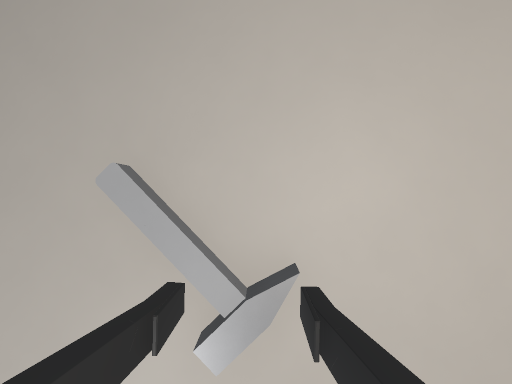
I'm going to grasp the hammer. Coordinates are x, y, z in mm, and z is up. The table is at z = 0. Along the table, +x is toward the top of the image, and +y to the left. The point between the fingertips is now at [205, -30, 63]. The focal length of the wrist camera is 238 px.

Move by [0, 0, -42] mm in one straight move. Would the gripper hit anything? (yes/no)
yes
